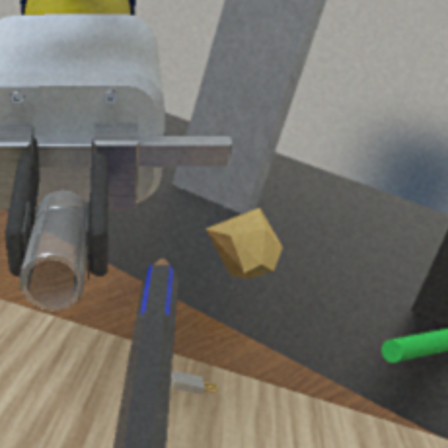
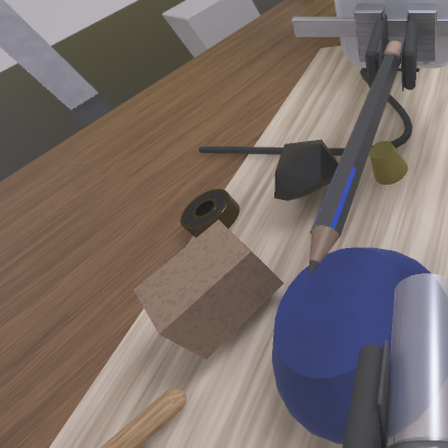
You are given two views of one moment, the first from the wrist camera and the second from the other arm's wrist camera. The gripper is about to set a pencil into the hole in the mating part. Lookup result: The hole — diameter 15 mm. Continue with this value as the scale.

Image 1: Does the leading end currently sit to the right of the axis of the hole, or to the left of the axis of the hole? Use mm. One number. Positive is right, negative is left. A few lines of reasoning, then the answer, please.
Leading end at (163, 258), hole at (51, 283)
Gap along the axis ≈ 0.7 mm
Pushed straight in, it lands at (162, 257)
Its miss has a component of 110.5 px right
Scale that way ≈ 3.47 px/mm
Offset = 110.5 / 3.47 = 31.8 mm
Final answer: 31.8
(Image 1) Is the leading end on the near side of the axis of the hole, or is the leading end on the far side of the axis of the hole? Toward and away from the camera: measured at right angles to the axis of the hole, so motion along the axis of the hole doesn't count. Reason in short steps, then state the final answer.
Image 1: leading end at (163, 258), hole at (51, 283)
Image 2: leading end at (310, 273), hole at (427, 291)
Let g be the gap along the axis, d the offset away from image 1's camera, and s the offset to the right in image 1
s ≈ 31.9 mm
In image 1 it looks -12.3 mm out along the axis: 0.45 g + 0.88 d - 0.15 s = -12.3
In image 2 it looks 4.7 mm out along the axis: 0.87 g - 0.5 d - 0.01 s = 4.7
Solving: g = 0.7 mm, d = -8.9 mm
Final answer: near side
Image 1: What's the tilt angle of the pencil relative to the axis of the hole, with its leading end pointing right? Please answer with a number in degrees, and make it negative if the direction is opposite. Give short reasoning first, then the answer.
Leading end at (163, 258)
50 mm back along its center line: (151, 350)
If it were straight, that would be at (177, 352)
The difference has a component of 26.2 px left
At about 4.54 px/mm, that's 26.2 / 4.54 = 5.8 mm
Its rear end leans asin(5.8 / 50) = 7° that way, so its leading end points right
Final answer: 7
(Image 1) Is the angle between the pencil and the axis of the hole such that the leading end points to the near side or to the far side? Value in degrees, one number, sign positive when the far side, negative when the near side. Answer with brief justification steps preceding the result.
If it were straight, the pencil would be seen about 25° from end-on
It's seen about 24° from end-on
Its rear end leans 25 - 24 = 1° to the near side, so its leading end points to the far side
Final answer: 1
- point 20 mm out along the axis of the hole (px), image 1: (46, 317)
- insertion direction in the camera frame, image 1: [0.01, -0.44, 0.90]
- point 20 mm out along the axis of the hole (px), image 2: (427, 235)
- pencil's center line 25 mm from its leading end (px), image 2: (336, 205)
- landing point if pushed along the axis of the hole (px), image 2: (309, 275)
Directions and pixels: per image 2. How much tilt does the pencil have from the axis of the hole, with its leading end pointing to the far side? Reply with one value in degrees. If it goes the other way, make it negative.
1
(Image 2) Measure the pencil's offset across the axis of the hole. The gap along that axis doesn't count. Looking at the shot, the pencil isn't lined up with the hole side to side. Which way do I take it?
Right
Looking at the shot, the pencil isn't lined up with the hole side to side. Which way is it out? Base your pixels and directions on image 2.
Left
